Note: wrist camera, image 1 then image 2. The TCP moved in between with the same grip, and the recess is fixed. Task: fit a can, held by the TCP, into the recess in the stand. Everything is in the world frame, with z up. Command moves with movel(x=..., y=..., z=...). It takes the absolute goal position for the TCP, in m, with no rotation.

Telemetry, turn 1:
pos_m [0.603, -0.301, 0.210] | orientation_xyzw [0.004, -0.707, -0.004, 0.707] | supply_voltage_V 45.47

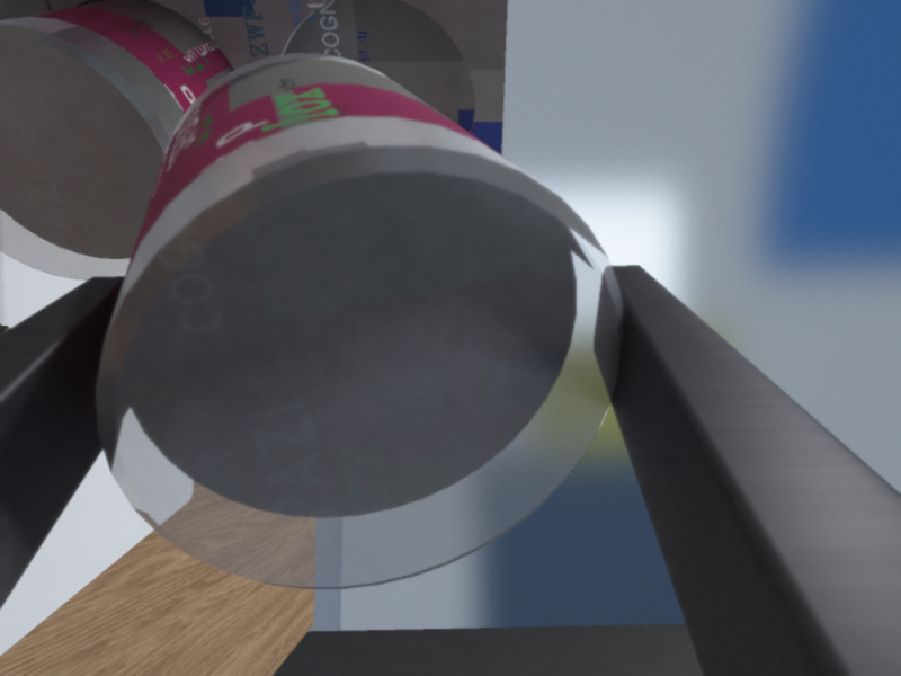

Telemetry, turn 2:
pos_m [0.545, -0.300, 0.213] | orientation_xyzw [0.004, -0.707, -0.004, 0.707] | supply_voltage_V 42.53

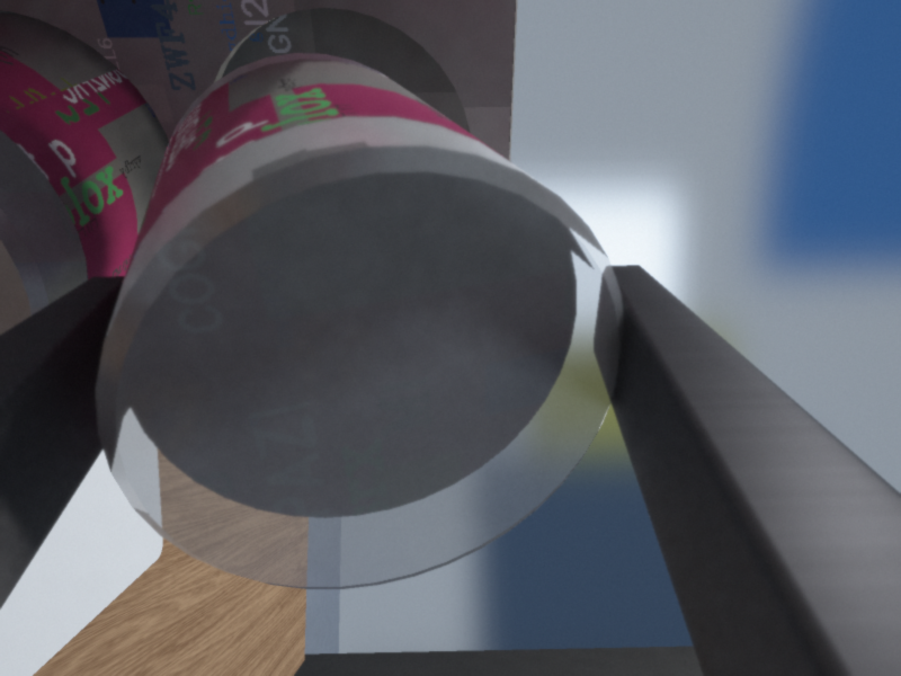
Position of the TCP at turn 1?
[0.603, -0.301, 0.210]
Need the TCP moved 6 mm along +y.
movel(x=0.545, y=-0.294, z=0.213)
